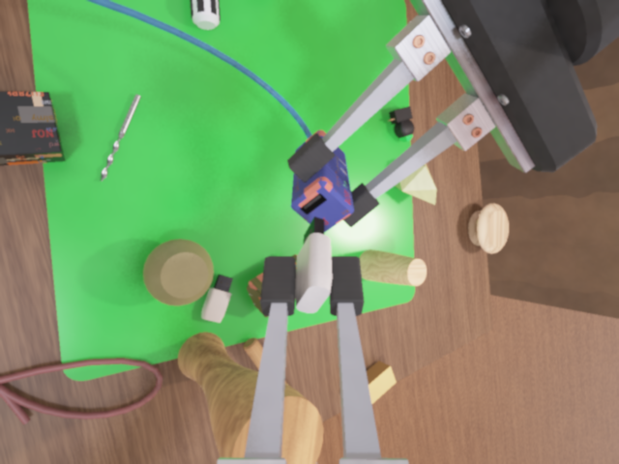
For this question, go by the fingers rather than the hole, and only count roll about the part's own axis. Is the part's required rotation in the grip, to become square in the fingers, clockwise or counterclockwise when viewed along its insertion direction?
Counterclockwise
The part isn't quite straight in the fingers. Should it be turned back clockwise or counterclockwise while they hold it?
It should be turned back counterclockwise, 23 degrees.
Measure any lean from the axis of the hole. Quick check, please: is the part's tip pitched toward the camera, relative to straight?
Yes
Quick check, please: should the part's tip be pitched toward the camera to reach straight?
No
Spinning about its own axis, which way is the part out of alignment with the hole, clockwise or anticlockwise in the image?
It's out anticlockwise.
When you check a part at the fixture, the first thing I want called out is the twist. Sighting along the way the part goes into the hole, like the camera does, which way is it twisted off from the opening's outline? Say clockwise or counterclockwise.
counterclockwise
